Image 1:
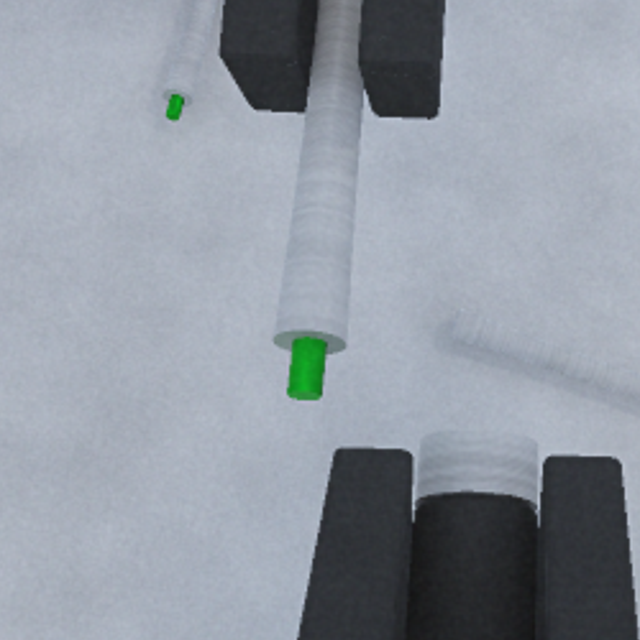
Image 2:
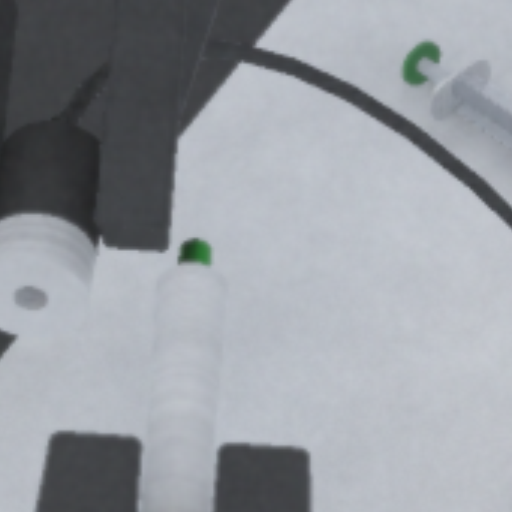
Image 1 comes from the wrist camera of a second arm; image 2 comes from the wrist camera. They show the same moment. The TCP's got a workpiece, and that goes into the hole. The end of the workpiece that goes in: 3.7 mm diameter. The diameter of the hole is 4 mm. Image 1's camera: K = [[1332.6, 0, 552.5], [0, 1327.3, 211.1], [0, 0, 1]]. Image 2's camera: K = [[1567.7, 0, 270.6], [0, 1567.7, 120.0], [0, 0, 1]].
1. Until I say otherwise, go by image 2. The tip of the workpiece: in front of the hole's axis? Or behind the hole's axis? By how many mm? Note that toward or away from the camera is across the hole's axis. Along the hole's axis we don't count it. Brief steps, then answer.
Image 2: tip at (195, 249), hole at (30, 298)
Image 1: tip at (304, 396), hole at (478, 445)
Let g be the gap along the axis, d the offset away from image 2's camera, and s the offset to the right in image 2
s ≈ 17.6 mm
In image 2 it looks -8.1 mm out along the axis: 0.75 g + 0.66 d - 0.04 s = -8.1
In image 1 it looks 4.5 mm out along the axis: 0.96 g - 0.27 d - 0.02 s = 4.5
Solving: g = 1.4 mm, d = -12.8 mm
Answer: in front, 12.8 mm
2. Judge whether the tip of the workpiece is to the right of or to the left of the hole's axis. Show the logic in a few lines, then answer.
Tip at (195, 249), hole at (30, 298)
Gap along the axis ≈ 1.4 mm
Pushed straight in, it lands at (196, 240)
Its miss has a component of 156.9 px to the right
Scale that way ≈ 8.92 px/mm
Offset = 156.9 / 8.92 = 17.6 mm
Answer: right
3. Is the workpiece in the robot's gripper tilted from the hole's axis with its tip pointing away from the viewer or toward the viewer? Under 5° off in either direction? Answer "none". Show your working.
Tip at (195, 249)
30 mm back along its center line: (178, 474)
If it were straight, that would be at (178, 476)
The difference has a component of 1.9 px toward the viewer
At about 6.31 px/mm, that's 1.9 / 6.31 = 0.3 mm
Its tail end leans asin(0.3 / 30) = 1° that way, so its tip points away from the viewer
Answer: none
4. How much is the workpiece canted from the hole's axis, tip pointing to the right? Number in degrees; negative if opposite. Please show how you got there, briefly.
Tip at (195, 249)
30 mm back along its center line: (178, 474)
If it were straight, that would be at (178, 476)
The difference has a component of 0.4 px to the left
At about 10.48 px/mm, that's 0.4 / 10.48 = 0.0 mm
Its tail end leans asin(0.0 / 30) = 0° that way
Answer: 0
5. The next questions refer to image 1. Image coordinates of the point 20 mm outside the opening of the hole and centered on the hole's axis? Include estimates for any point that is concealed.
(486, 282)
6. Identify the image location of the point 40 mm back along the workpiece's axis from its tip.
(339, 68)
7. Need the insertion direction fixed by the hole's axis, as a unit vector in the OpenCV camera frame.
[-0.02, 0.90, -0.43]
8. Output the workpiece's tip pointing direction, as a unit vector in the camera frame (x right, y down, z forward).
[-0.02, 0.91, -0.42]
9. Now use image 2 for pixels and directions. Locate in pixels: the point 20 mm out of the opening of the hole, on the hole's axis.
(4, 440)
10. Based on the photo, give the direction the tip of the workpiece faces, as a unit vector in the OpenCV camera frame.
[0.02, -0.65, 0.76]
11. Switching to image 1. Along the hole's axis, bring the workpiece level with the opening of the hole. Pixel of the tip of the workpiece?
(303, 408)
